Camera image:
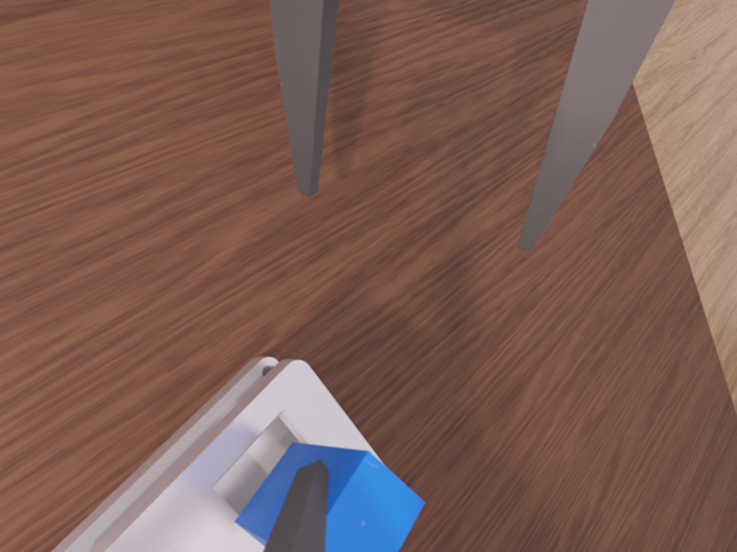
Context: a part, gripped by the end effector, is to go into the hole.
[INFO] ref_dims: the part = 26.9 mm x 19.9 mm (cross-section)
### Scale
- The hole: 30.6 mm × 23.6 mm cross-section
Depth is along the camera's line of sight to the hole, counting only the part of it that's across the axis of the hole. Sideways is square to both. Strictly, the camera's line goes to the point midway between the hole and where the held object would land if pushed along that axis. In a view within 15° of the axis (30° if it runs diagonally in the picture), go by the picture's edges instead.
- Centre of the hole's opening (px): (272, 473)
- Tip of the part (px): (288, 500)
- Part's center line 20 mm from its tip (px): (316, 510)
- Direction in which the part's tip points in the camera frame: [-0.50, 0.22, 0.84]
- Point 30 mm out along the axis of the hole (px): (322, 497)
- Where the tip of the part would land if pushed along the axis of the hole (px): (266, 488)
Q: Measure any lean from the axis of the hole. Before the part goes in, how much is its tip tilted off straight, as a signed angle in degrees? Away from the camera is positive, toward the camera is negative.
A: +10.4°
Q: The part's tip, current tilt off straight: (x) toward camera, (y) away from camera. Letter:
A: y
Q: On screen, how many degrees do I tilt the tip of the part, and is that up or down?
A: 3.0°, up
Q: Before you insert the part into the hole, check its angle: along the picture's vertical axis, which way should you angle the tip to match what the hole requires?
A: Up
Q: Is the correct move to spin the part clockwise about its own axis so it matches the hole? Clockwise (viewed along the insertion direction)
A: Yes
